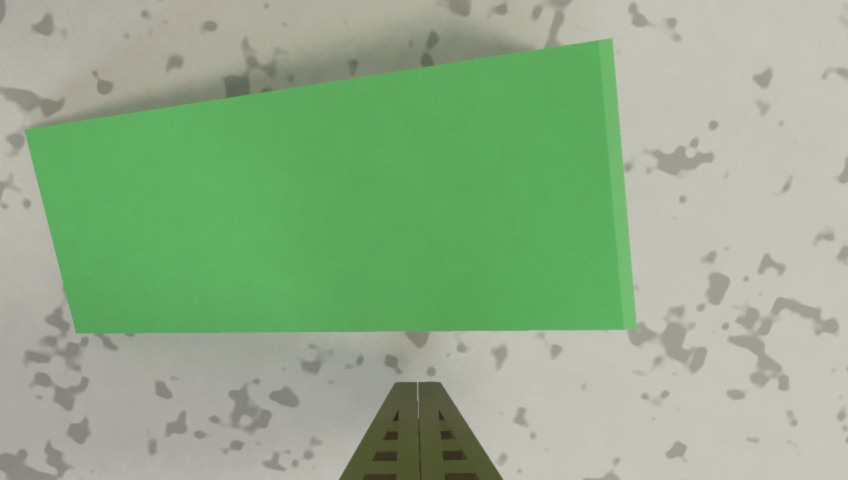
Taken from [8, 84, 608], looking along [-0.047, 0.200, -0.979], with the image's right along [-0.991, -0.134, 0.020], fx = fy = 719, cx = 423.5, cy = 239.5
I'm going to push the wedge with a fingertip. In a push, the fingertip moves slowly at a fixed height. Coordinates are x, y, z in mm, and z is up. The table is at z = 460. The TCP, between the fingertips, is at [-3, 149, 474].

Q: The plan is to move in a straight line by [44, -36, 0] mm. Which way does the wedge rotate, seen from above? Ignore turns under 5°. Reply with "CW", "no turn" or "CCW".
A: CW

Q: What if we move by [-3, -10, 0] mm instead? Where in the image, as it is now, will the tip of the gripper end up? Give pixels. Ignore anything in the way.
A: [439, 376]

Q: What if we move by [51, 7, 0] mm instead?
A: [158, 421]
